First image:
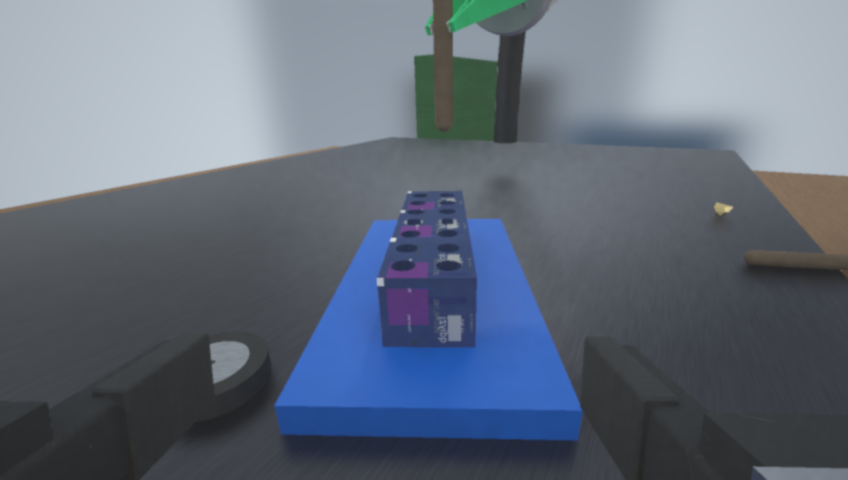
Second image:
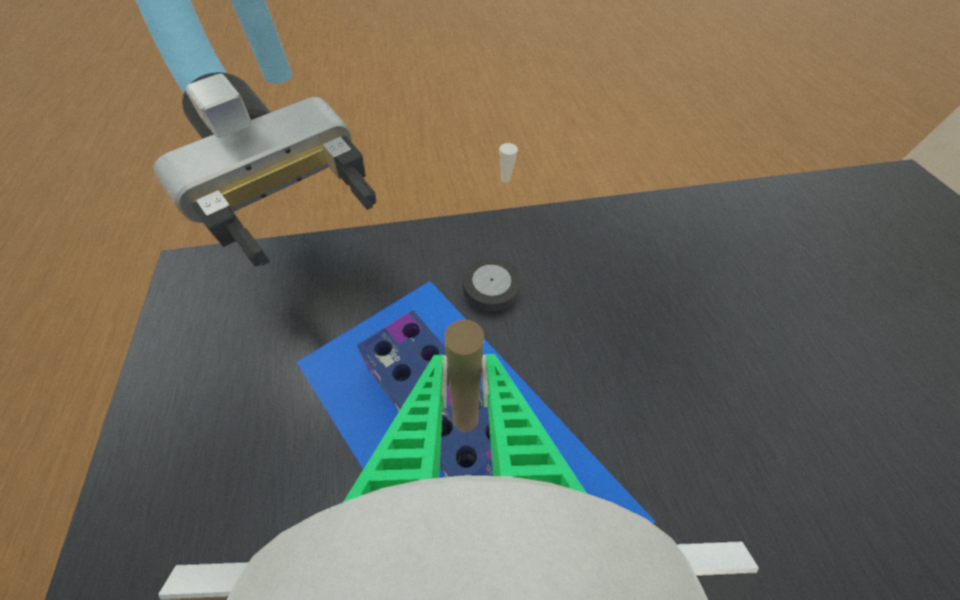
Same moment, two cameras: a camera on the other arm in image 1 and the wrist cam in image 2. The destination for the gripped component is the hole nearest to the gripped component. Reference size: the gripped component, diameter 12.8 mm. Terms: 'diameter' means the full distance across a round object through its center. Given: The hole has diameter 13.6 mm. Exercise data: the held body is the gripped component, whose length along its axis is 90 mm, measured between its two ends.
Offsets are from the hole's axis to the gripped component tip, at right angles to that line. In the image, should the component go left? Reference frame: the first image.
No

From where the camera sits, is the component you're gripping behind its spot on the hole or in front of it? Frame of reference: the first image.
In front

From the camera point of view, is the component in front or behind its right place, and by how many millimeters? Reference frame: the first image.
In front, 2.4 mm

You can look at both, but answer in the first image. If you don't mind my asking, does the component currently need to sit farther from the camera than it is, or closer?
farther
